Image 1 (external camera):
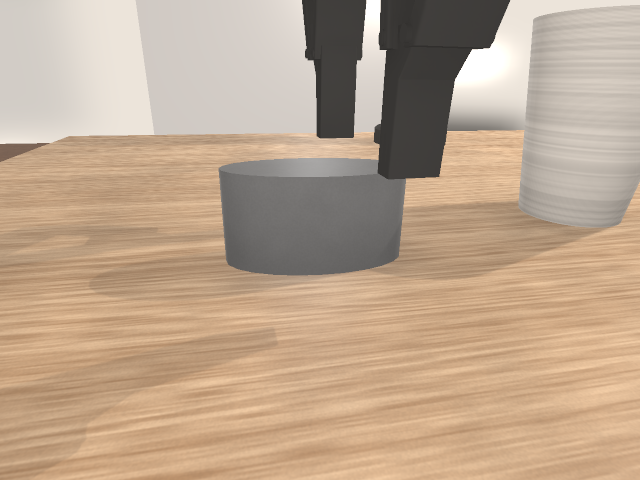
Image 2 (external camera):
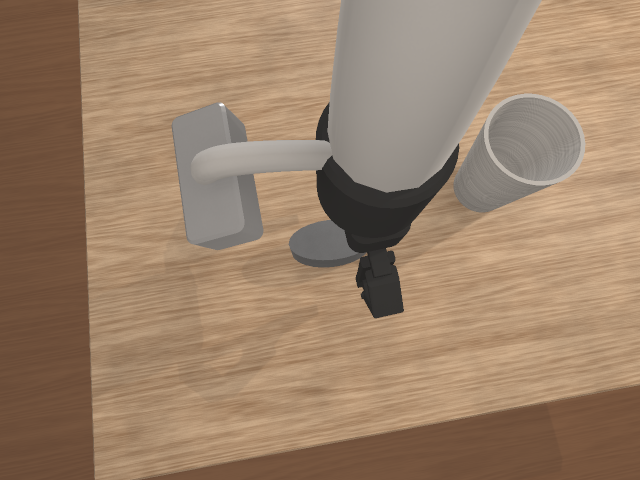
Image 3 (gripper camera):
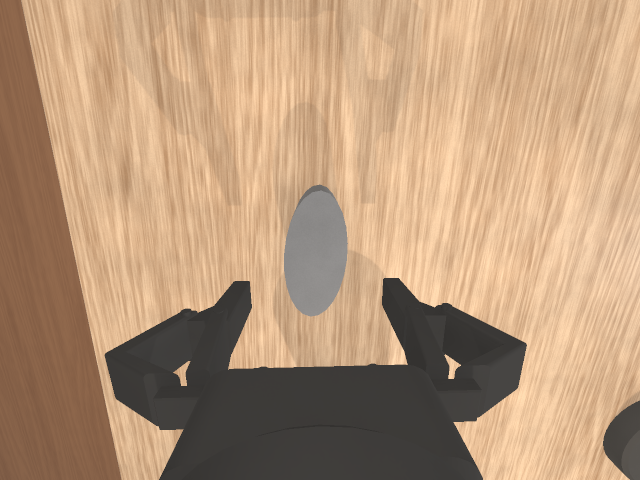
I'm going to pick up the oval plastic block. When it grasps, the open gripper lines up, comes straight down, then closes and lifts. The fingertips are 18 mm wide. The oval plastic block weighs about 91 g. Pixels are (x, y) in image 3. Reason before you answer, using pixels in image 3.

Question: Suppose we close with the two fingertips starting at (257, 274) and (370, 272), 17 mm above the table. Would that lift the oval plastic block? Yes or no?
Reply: Way in: clear.
The fingers overlap it by 25 mm from their tips.
Width at the pads: 36 mm
Once gripped, the pads press on it about 5° from head-on.
Weight: about 91 g
Center of mass: (315, 247), 21 mm horizontally from the middle of where it's gripped
The pads can hold that.
Answer: Yes
